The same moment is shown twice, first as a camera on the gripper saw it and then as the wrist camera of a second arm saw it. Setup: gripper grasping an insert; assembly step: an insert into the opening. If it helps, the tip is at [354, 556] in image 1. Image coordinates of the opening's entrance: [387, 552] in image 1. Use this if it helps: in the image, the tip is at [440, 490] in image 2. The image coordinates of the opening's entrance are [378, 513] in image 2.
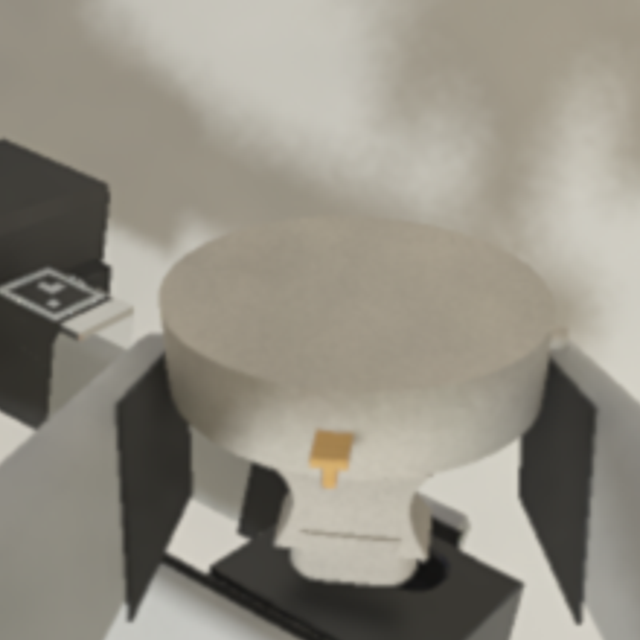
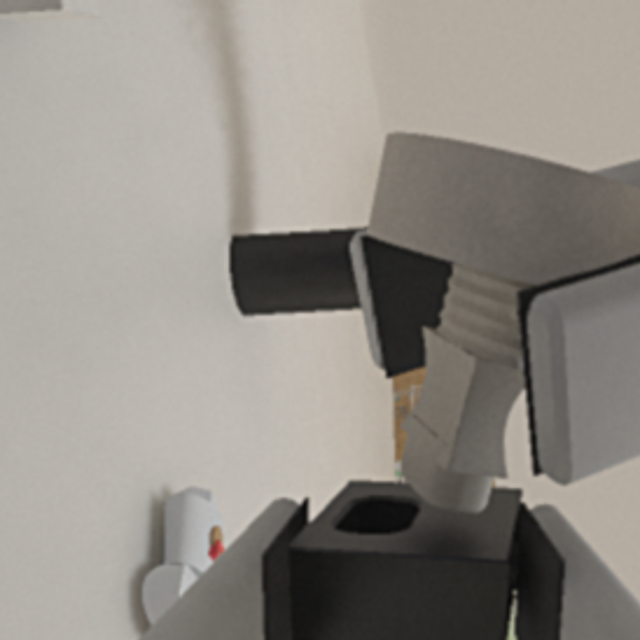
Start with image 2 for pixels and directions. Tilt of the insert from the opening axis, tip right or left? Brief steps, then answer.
Tip at [440, 490]
30 mm back along its center line: [492, 295]
If it were straight, that would be at [443, 288]
The difference has a component of 48.3 px right
At about 6.95 px/mm, that's 48.3 / 6.95 = 6.9 mm
Its back end leans asin(6.9 / 30) = 13° that way, so its tip points left
Final answer: Left
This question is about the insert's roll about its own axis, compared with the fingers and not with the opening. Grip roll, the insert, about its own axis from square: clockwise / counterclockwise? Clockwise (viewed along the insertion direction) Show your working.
Across its tip, its midline runs from [411, 486] to [468, 493]
Square in the fingers, that would run from [413, 488] to [467, 492]
So it's rolled about 7° clockwise
Final answer: Clockwise
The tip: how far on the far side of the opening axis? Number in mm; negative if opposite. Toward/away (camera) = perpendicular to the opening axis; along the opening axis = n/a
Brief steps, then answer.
Image 2: tip at [440, 490], opening at [378, 513]
Image 1: tip at [354, 556], opening at [387, 552]
Let g be the gap along the axis, d the offset away from image 2's camera, and s the offset to the right in image 2
s ≈ 9.9 mm
In image 2 it looks 3.6 mm out along the axis: 0.95 g + 0.3 d - 0.01 s = 3.6
In image 1 it looks -4.8 mm across the axis (right is positive): 0.95 d - 0.3 s = -4.8
Solving: g = 4.5 mm, d = -1.9 mm
Final answer: -1.9
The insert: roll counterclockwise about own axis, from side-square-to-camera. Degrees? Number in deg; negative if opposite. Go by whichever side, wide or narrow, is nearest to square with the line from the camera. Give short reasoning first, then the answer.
Across its tip, its midline runs from [411, 486] to [468, 493]
Square to the camera, that would run from [410, 482] to [471, 498]
So it's rolled about 26° counterclockwise
Final answer: 26
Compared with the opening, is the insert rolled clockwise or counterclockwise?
Counterclockwise
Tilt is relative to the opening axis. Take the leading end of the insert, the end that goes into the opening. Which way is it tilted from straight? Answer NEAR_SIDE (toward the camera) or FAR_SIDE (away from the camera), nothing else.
FAR_SIDE
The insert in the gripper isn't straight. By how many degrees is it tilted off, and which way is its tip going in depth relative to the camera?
2°, tip away from the camera
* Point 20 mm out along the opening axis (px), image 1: [407, 444]
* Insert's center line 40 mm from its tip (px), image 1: [355, 337]
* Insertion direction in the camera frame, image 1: [-0.13, 0.87, 0.47]
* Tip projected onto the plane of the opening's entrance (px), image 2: [440, 517]
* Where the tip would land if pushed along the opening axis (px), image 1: [350, 580]
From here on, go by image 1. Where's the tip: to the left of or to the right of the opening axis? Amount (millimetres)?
Left, 4.9 mm
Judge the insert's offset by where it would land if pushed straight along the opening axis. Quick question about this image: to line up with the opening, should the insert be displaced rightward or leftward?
It should be displaced rightward.
